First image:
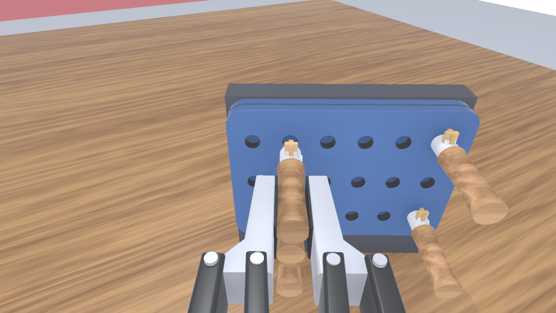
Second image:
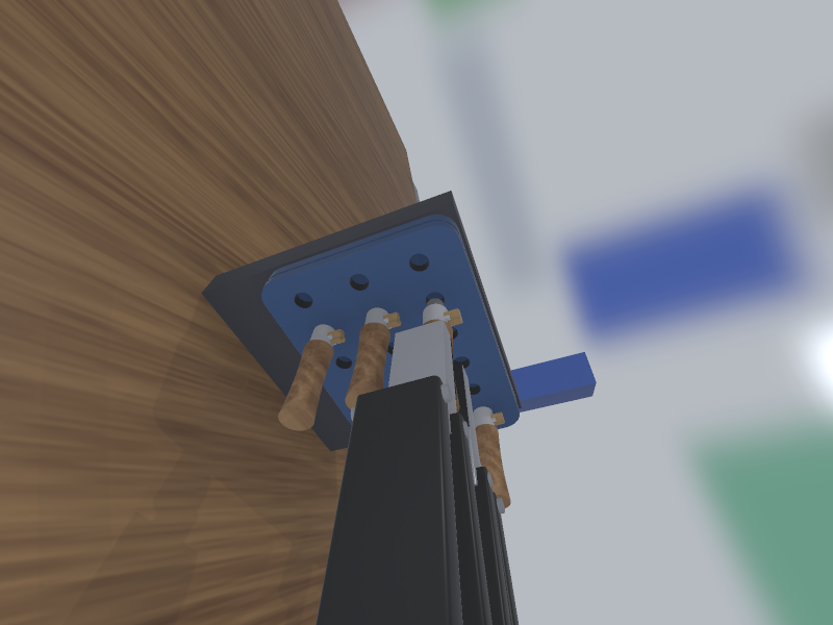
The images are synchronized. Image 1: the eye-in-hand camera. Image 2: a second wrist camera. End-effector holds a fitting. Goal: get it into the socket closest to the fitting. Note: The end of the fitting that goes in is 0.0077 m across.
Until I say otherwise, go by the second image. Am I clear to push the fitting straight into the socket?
Yes. It's lined up and straight, so slide it straight in.
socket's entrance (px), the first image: (290, 141)
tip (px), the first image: (290, 145)
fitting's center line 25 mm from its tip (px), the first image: (291, 175)
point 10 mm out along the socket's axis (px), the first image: (290, 152)
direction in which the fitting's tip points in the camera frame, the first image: [0.02, -0.58, 0.81]
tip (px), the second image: (435, 305)
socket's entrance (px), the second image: (435, 300)
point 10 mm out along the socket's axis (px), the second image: (435, 312)
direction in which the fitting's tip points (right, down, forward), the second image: [0.02, -0.58, 0.82]
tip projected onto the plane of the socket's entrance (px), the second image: (435, 300)
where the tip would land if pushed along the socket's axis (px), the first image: (290, 141)
